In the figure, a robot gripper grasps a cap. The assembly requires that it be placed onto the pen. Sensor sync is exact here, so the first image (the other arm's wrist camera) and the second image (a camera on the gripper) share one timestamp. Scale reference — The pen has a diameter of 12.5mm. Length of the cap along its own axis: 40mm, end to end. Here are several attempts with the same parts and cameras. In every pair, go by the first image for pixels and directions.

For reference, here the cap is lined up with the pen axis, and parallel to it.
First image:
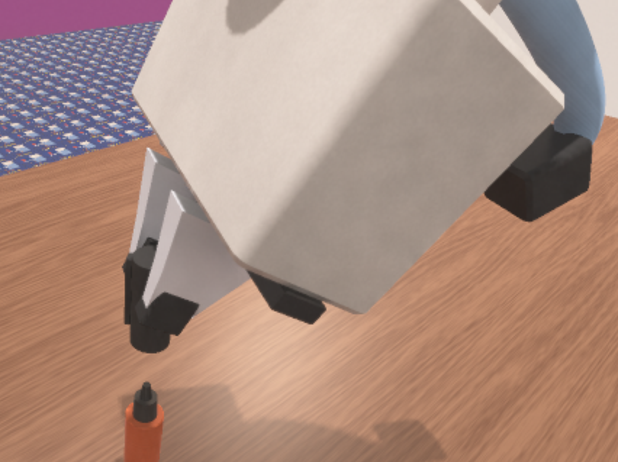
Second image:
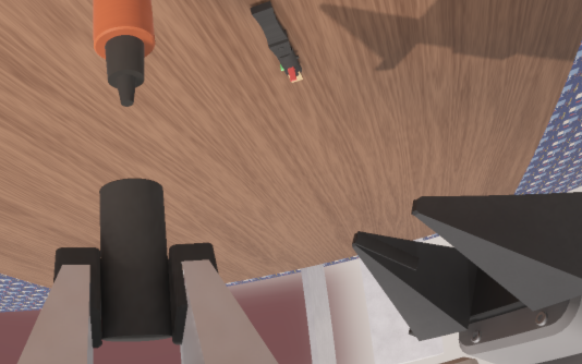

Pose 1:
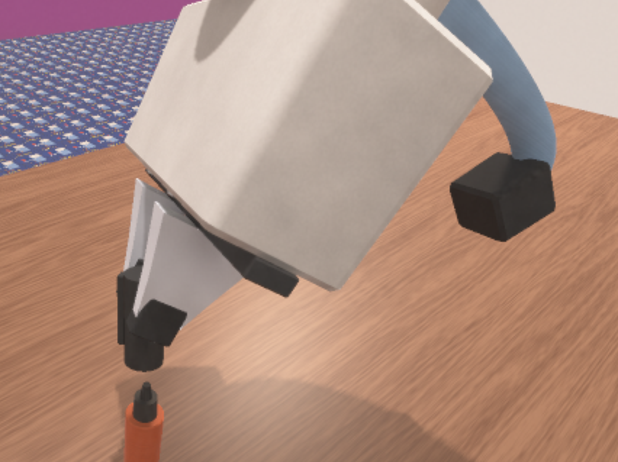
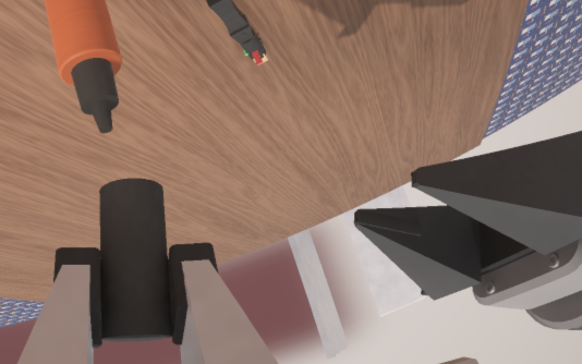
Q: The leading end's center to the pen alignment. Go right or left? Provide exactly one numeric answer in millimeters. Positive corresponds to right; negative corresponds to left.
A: 2.1
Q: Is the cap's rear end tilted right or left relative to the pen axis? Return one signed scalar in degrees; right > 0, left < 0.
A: -2
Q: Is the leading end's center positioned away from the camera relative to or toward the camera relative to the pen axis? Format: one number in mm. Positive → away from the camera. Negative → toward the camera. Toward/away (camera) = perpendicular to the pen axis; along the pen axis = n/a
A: -3.5
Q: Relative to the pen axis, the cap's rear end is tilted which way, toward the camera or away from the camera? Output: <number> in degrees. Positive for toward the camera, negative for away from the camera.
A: -11
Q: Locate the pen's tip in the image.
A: (146, 384)
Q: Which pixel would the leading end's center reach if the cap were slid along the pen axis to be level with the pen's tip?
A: (142, 389)

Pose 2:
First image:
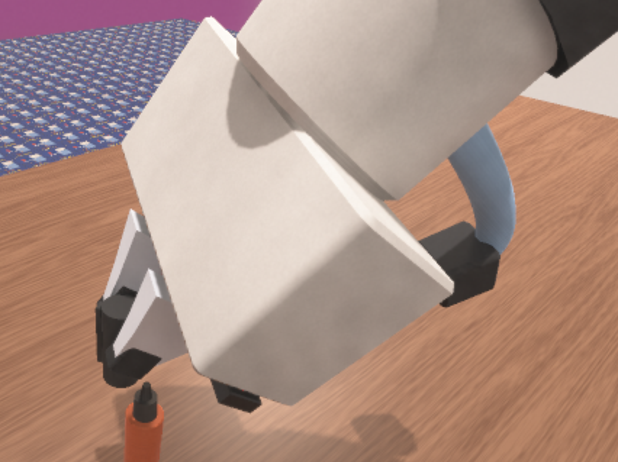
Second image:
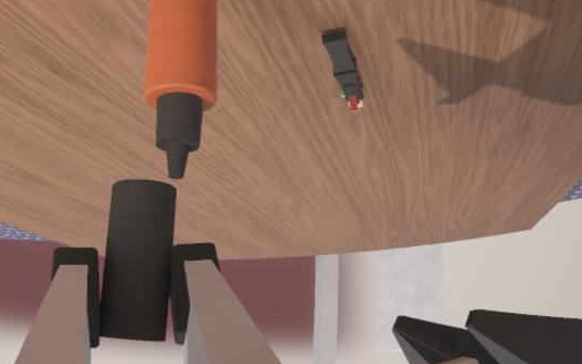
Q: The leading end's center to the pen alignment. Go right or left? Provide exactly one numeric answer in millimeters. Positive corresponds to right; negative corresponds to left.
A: 12.3
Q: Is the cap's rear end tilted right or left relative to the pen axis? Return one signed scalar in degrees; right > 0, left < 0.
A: 0
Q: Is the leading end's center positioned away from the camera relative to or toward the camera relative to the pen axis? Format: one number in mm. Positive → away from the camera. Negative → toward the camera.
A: 4.8
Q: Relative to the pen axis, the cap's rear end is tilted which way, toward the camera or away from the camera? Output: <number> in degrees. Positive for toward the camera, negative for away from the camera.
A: 0
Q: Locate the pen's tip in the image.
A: (146, 384)
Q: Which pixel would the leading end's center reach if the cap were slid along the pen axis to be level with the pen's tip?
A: (121, 376)

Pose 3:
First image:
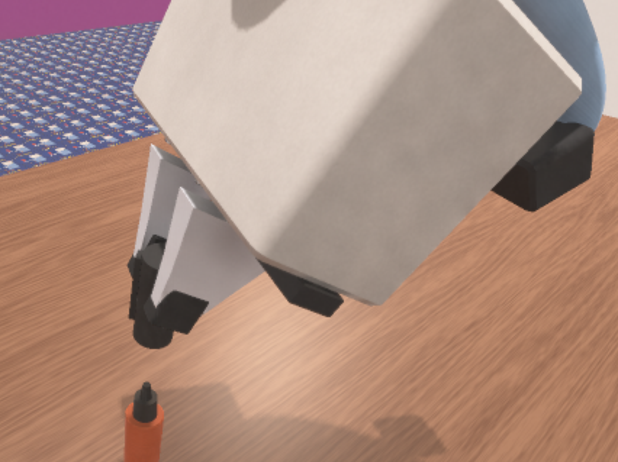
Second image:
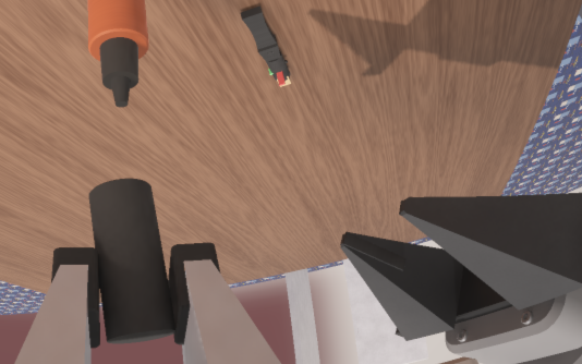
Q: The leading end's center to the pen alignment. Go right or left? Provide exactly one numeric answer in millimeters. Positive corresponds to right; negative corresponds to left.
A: -1.0
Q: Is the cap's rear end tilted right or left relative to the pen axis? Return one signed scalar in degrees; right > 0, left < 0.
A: 4
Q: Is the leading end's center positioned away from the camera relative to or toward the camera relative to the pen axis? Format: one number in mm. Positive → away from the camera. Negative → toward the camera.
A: 2.0
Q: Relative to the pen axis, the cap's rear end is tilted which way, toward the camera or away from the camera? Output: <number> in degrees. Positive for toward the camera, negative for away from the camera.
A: 5
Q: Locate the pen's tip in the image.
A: (146, 384)
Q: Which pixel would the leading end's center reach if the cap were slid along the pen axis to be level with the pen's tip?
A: (149, 381)
